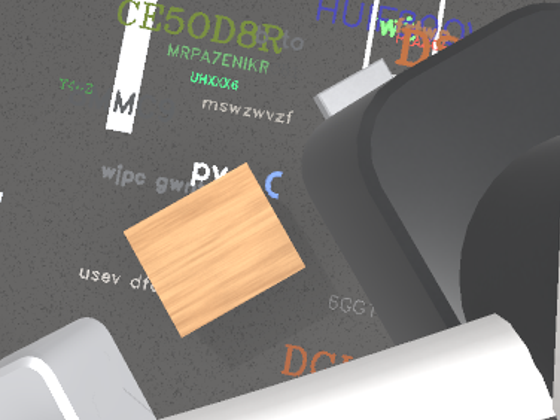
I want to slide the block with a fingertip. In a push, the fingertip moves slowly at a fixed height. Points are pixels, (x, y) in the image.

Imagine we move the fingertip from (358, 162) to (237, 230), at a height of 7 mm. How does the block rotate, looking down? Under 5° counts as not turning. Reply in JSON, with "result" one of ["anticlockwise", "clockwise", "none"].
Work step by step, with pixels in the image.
In the image, it goes mostly left.
The center of mass is at (213, 246).
The push's line passes through the center of mass.
Pushing left, through the center of mass, slides it with almost no turn.
Answer: {"result": "none"}
